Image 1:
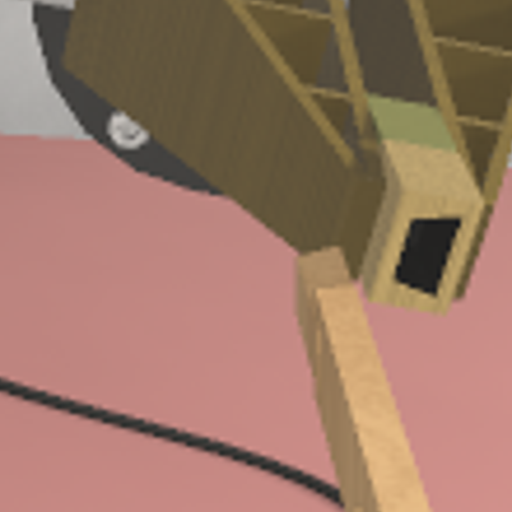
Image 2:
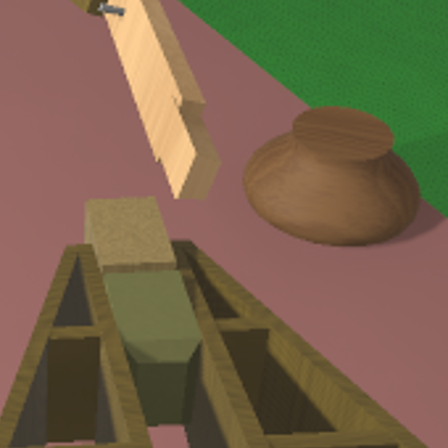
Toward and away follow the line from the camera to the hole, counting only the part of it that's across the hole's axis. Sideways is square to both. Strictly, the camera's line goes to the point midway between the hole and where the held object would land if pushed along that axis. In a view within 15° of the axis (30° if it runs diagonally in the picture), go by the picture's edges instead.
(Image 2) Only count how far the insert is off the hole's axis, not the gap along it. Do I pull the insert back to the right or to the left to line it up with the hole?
left
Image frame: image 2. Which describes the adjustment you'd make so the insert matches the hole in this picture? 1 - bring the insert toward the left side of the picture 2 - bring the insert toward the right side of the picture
1
